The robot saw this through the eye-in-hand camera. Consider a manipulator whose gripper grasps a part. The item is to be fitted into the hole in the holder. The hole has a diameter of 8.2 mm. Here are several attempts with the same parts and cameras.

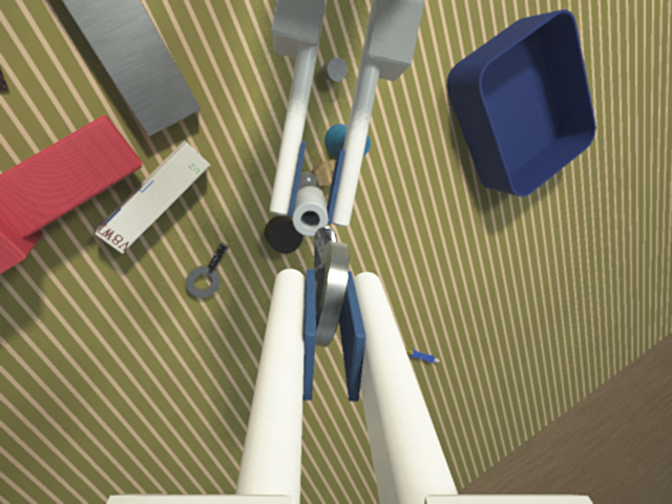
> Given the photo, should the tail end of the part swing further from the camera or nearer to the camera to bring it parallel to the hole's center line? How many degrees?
Nearer, 6 deg

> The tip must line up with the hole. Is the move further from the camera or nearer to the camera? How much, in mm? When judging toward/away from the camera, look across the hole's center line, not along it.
Further, 2 mm

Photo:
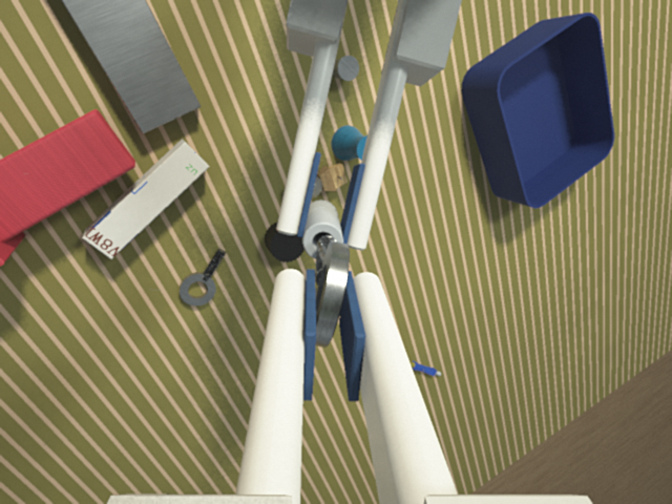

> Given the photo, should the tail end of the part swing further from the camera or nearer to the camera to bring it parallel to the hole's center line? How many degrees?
0 deg

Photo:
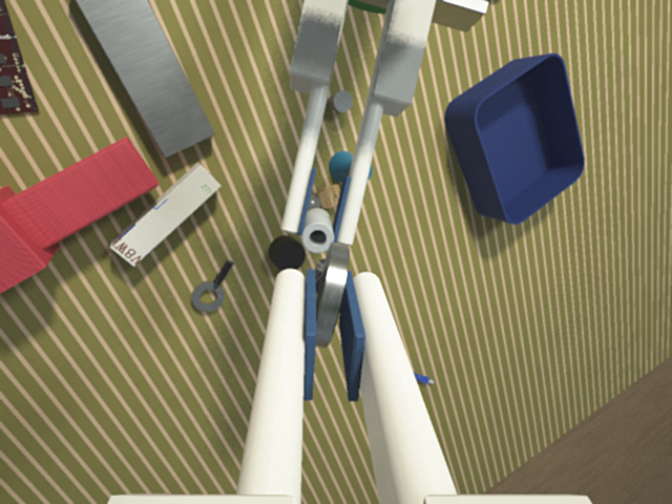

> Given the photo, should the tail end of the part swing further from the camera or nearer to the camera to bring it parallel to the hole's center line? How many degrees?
Further, 9 deg

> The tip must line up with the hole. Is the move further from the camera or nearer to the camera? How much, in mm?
0 mm

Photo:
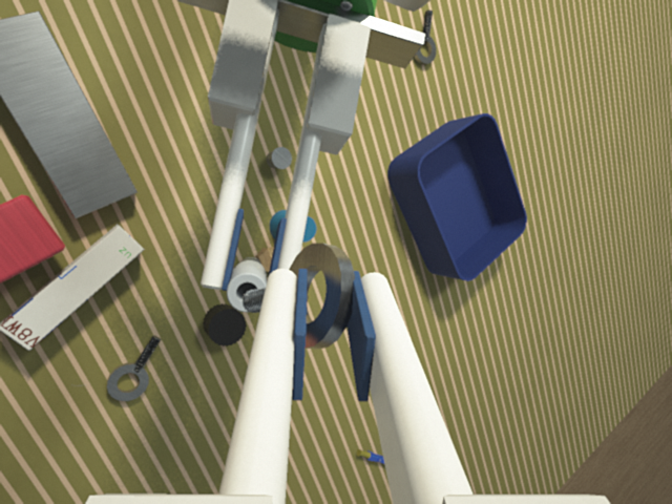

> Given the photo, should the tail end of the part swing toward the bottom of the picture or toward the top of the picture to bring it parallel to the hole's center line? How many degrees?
Down, 13 deg

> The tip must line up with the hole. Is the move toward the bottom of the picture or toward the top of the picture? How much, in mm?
Up, 1 mm

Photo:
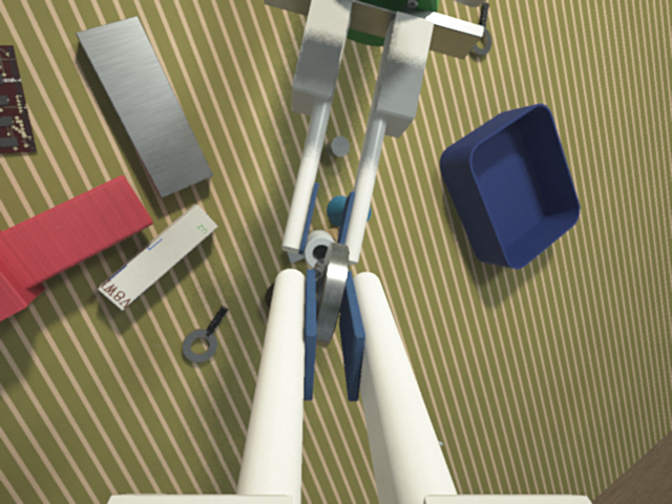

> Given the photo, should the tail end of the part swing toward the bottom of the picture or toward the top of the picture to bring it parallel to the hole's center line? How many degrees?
Up, 1 deg

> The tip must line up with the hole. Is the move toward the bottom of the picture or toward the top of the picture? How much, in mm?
Up, 1 mm

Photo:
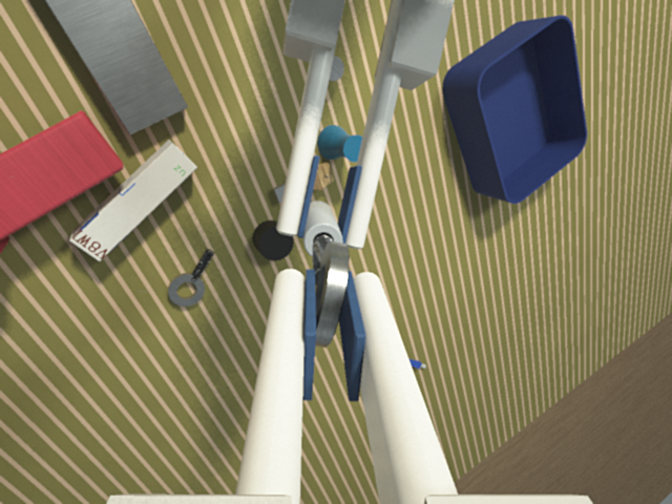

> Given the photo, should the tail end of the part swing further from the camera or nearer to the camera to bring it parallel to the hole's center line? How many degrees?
Further, 1 deg

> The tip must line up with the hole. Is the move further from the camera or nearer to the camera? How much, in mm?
Further, 2 mm

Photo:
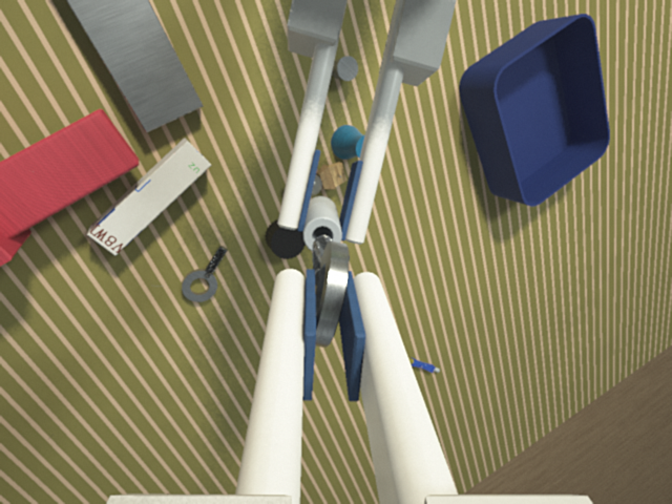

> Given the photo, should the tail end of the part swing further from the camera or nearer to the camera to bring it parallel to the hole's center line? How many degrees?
0 deg

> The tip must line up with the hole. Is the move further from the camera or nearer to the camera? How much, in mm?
0 mm

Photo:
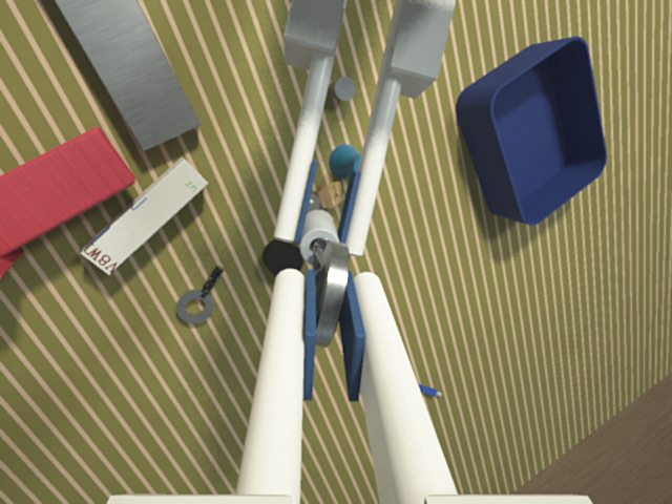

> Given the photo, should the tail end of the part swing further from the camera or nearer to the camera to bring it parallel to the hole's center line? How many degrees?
Nearer, 2 deg

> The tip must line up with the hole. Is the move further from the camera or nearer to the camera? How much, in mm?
Further, 1 mm
